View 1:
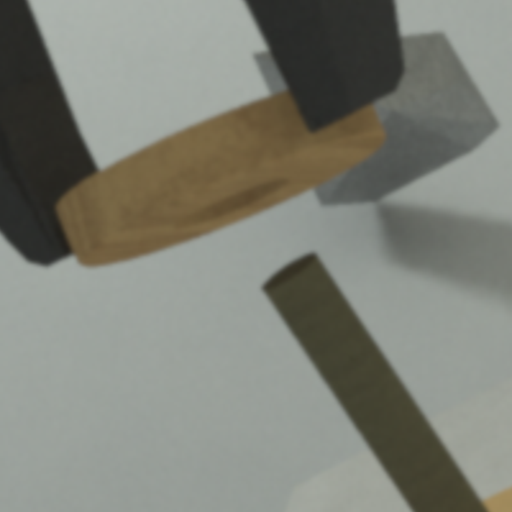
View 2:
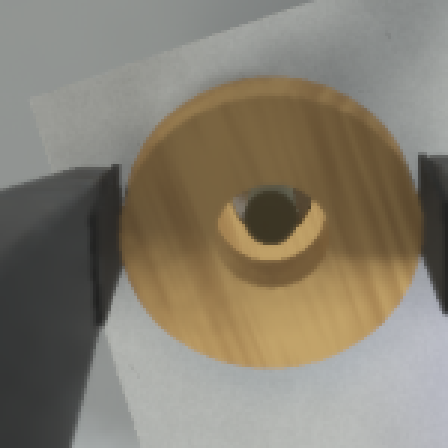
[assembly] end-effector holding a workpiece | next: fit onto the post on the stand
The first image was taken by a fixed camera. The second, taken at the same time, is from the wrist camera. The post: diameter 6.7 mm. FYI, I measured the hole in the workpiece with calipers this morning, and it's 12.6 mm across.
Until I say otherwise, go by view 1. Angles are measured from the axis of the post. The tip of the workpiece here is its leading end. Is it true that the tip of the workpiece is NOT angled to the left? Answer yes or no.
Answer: no

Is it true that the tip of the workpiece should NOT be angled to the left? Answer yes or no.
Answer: yes

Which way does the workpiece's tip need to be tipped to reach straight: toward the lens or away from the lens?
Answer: Away from the lens, by 18°.

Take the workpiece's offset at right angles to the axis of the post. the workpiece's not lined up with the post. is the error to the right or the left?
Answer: to the left

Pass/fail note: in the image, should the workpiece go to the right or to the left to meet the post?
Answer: To the right

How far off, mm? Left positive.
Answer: 1 mm

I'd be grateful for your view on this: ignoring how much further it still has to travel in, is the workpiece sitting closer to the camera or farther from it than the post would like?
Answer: closer

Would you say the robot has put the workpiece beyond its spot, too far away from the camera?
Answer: No
